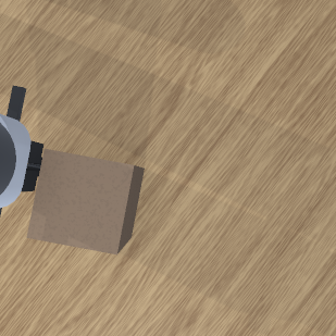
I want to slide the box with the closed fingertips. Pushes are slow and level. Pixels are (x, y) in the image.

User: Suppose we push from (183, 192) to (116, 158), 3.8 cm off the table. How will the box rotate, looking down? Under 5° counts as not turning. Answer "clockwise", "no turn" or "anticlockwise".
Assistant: anticlockwise

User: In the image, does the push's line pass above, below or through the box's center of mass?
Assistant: Above it

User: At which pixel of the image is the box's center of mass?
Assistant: (93, 198)

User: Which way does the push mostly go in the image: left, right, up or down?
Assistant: left
